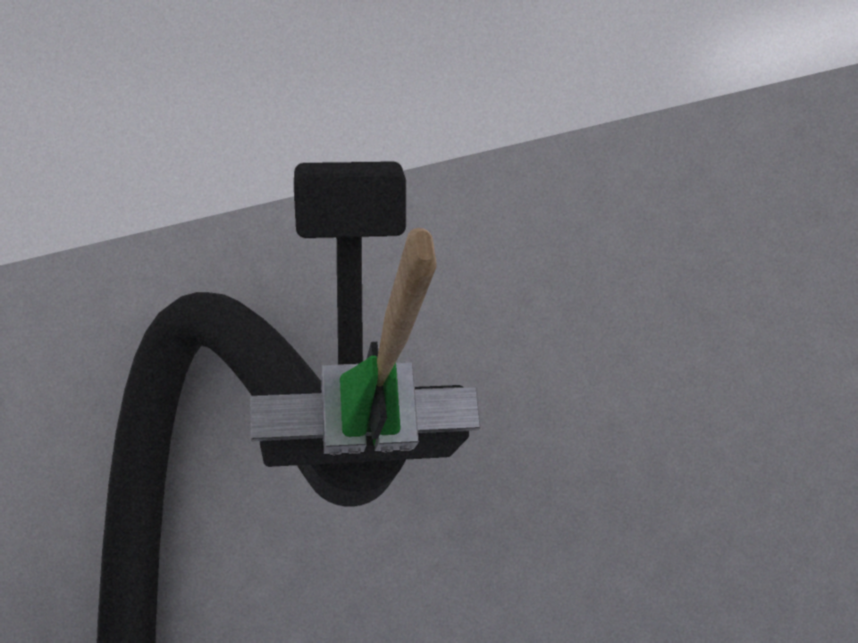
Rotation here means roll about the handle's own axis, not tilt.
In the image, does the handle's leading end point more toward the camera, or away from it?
toward

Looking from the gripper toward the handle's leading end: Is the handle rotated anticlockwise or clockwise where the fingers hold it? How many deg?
clockwise, 4°
